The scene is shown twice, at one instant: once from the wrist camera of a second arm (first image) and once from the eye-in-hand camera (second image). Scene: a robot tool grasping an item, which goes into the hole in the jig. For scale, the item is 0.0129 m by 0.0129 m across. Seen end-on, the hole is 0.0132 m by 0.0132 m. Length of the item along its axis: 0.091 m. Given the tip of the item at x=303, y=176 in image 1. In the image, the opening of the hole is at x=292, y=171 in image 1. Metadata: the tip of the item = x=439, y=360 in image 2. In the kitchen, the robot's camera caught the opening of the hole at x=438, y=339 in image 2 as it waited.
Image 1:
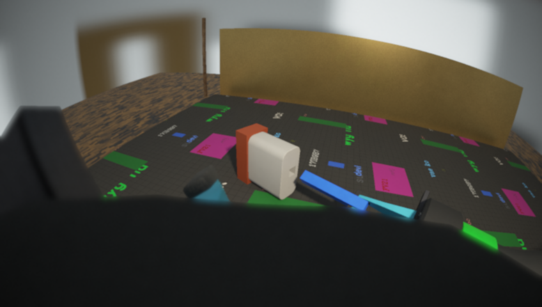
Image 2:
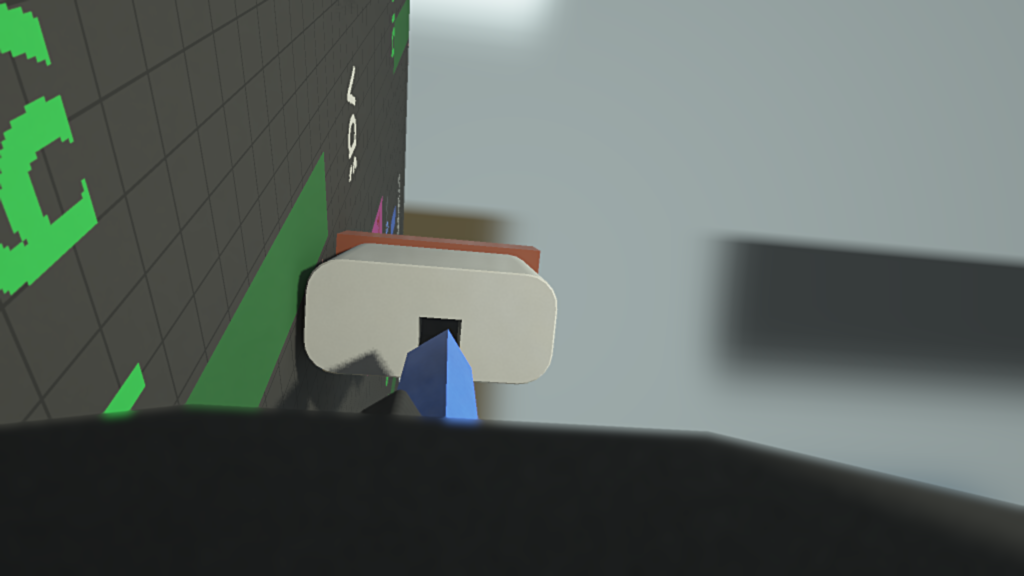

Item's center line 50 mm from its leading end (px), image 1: x=336, y=193
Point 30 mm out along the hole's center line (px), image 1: x=310, y=181
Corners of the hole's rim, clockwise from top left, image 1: x=289, y=169, x=295, y=165, x=294, y=173, x=288, y=177
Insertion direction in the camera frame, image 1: [-0.72, -0.36, 0.59]
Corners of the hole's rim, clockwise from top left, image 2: x=418, y=316, x=461, y=319, x=458, y=361, x=415, y=358
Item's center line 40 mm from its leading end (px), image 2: x=436, y=410
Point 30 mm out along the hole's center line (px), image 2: x=436, y=366
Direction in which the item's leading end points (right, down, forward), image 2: [-0.10, -0.15, 0.98]
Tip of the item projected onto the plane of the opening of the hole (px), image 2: x=440, y=344
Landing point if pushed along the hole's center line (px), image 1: x=293, y=170
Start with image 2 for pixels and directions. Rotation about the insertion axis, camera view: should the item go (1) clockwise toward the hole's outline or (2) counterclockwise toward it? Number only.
1
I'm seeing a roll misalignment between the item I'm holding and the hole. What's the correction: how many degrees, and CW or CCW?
35° CW
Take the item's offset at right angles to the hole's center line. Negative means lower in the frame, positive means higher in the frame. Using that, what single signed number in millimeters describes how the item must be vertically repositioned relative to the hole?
+1.8 mm
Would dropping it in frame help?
No
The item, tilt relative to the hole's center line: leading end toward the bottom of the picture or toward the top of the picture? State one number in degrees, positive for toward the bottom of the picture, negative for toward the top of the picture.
0
